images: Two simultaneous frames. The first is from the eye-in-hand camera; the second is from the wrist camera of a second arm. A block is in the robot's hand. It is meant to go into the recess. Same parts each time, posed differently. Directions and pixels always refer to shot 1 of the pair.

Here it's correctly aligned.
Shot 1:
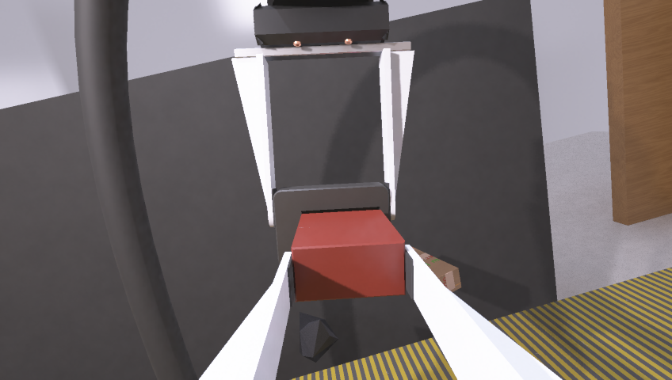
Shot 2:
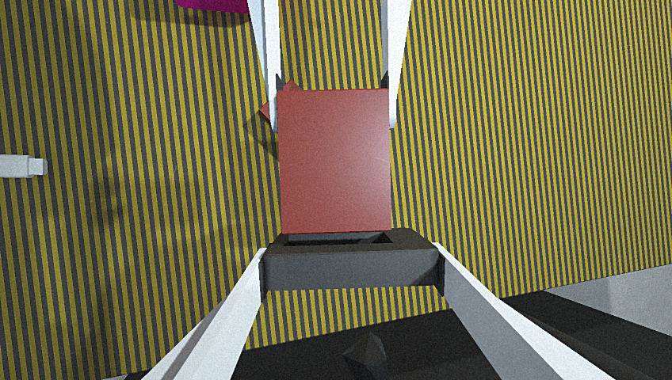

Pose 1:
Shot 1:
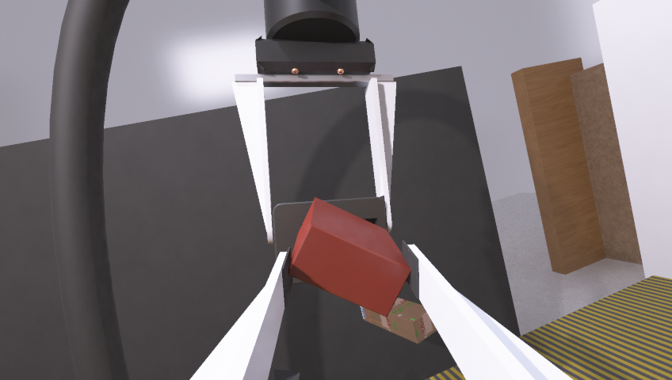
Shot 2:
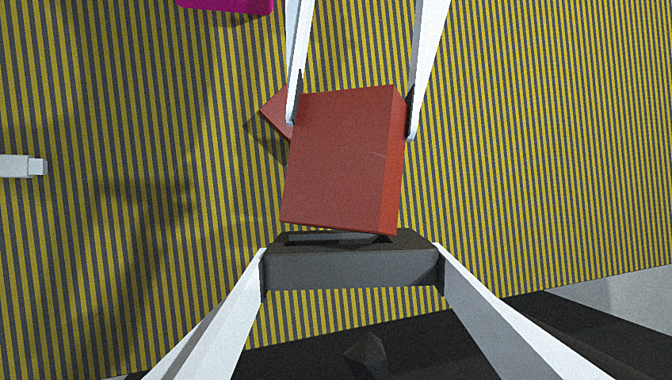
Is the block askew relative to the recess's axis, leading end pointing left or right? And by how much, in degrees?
Right, 8 deg
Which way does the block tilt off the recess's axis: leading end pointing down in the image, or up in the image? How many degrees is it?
Up, 12 deg
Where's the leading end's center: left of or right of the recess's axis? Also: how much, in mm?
Left, 0.8 mm
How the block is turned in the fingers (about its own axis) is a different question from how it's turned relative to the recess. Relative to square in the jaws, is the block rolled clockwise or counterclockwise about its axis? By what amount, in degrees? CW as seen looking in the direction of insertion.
Clockwise, 28 deg
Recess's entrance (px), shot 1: [341, 241]
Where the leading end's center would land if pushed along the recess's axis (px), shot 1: [340, 230]

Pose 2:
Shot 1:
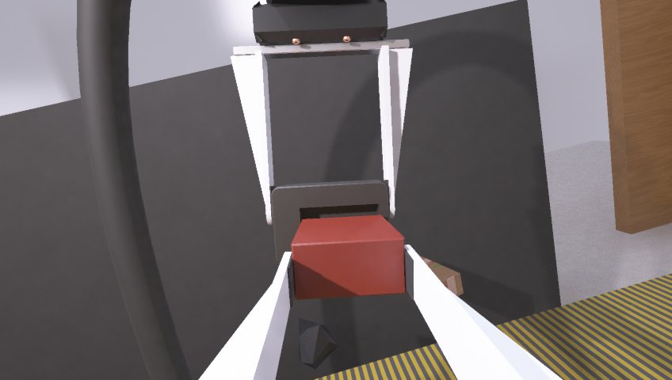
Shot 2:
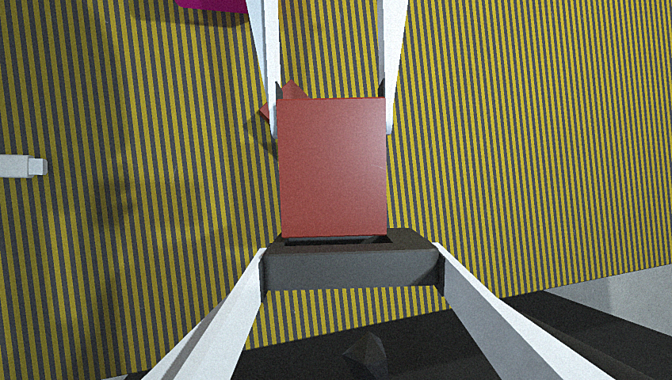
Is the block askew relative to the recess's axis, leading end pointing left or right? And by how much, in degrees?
0 deg
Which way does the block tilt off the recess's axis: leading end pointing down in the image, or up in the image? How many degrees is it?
Down, 3 deg
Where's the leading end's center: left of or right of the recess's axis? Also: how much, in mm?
Right, 1.5 mm
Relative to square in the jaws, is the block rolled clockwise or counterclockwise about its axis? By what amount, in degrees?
0 deg
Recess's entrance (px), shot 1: [340, 226]
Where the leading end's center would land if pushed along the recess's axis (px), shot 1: [342, 235]
